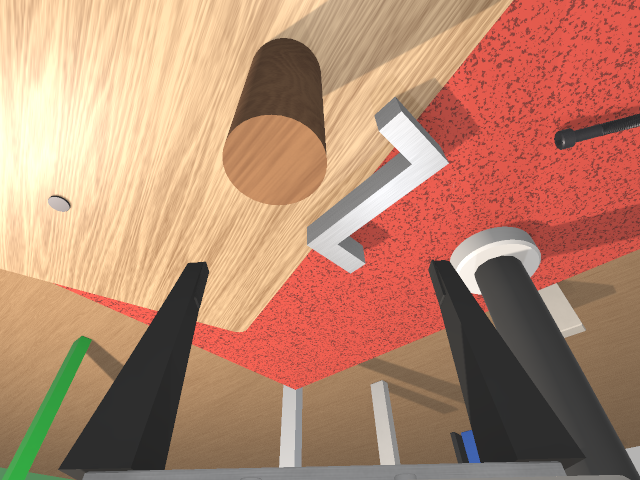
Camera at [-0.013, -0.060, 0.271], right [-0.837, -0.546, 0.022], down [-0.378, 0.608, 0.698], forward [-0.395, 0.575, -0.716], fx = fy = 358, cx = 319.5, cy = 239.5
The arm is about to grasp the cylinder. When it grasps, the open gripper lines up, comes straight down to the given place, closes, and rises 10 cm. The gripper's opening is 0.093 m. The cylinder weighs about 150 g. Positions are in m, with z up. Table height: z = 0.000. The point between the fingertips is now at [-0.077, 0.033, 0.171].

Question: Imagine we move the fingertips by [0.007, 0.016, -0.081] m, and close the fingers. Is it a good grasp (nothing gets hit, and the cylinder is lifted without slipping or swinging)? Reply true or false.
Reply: false

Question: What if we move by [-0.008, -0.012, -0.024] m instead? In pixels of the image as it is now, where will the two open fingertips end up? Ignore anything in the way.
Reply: [245, 218] and [449, 217]

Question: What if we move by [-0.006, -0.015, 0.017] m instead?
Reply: [228, 283] and [482, 281]
